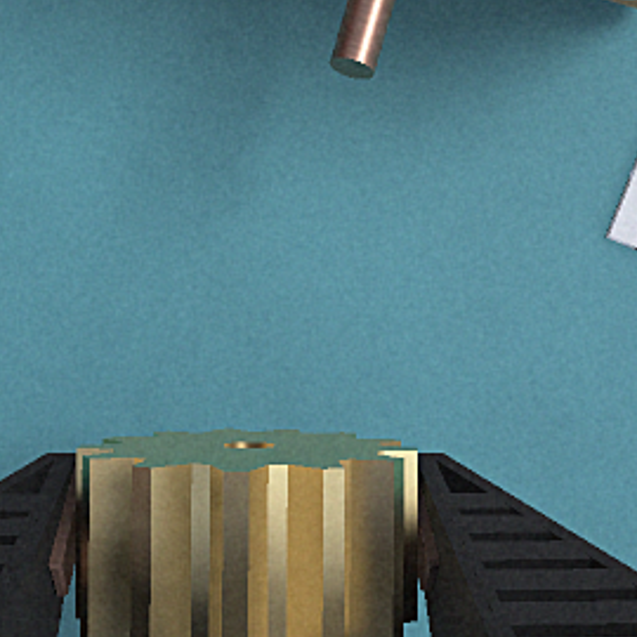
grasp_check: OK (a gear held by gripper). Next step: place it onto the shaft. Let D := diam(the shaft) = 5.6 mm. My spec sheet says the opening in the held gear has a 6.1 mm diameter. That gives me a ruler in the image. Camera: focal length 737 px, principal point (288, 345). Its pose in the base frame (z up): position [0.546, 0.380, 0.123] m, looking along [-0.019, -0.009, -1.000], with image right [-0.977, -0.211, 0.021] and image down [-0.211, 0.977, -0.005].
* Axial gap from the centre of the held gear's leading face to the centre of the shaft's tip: 46.6 mm

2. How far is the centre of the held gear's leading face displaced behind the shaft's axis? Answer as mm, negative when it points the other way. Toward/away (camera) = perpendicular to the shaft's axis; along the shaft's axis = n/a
-3.6

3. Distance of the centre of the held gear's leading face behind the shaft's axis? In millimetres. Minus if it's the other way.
-3.6
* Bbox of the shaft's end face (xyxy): [329, 57, 374, 79]
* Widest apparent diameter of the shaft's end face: 46 px
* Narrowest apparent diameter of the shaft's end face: 18 px

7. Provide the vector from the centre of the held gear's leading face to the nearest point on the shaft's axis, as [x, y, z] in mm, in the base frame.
[0.6, 0.0, -3.6]
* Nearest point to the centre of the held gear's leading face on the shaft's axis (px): (244, 439)

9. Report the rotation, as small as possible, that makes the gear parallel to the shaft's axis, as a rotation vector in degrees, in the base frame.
[0, 0, -16]
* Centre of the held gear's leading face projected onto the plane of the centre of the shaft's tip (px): (360, 58)
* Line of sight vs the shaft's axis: 68°
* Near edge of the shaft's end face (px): (354, 59)

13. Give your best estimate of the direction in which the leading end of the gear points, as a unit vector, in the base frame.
[0.20, -0.98, -0.01]

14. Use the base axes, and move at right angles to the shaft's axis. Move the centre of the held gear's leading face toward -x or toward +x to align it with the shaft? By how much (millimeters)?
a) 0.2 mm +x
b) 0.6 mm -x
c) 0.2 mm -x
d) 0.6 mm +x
d
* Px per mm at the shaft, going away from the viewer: 3.3
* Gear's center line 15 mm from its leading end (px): (247, 575)
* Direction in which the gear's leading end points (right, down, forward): [0.01, -1.00, 0.01]
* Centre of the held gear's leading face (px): (248, 445)

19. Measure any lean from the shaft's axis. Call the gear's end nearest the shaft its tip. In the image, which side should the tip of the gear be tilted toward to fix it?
Right

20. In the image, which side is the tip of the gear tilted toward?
Left
